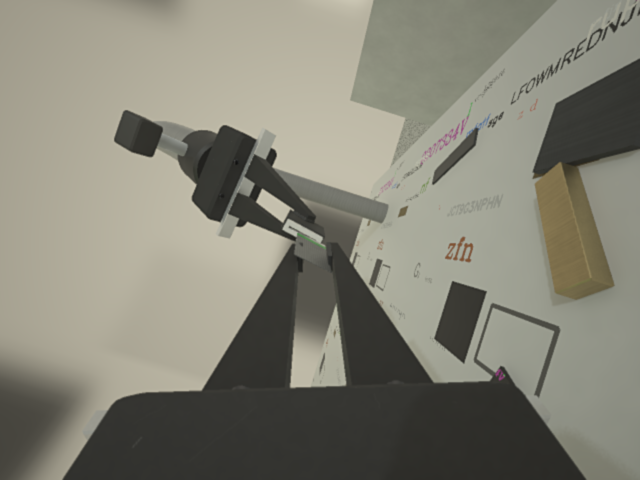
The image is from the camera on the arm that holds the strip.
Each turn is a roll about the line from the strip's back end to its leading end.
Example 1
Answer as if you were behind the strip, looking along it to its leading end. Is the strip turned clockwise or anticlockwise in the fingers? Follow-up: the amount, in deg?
30° clockwise
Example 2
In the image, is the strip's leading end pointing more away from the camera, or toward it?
Away
